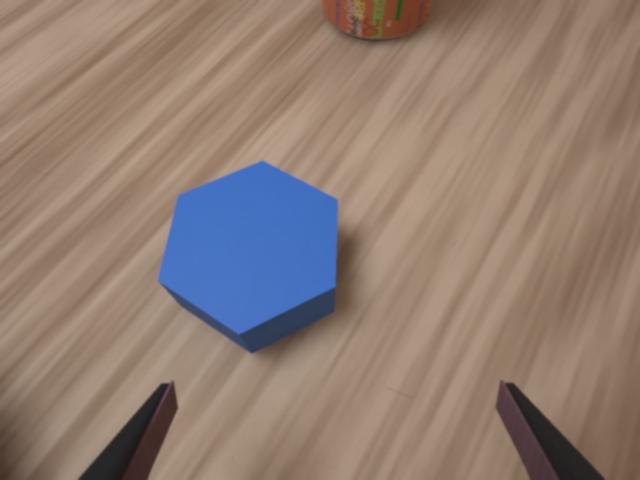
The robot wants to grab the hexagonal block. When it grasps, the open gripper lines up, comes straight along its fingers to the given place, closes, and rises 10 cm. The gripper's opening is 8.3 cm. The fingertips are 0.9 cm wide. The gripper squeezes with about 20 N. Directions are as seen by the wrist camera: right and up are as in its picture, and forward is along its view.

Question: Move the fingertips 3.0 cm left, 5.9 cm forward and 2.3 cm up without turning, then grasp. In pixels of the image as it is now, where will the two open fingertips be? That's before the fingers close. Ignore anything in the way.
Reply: [148, 283] and [358, 282]

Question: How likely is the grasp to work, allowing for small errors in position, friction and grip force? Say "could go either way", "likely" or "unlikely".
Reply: likely
